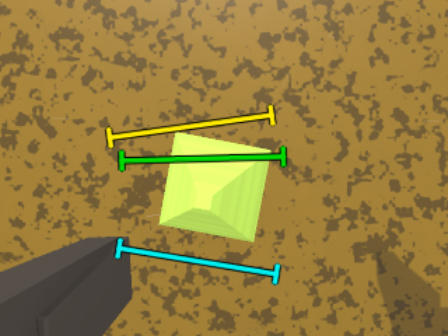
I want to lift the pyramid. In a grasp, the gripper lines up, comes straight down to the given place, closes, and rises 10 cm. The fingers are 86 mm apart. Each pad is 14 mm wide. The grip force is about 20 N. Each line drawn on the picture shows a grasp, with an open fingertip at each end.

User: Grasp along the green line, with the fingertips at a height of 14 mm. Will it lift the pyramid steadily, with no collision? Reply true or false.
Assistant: false
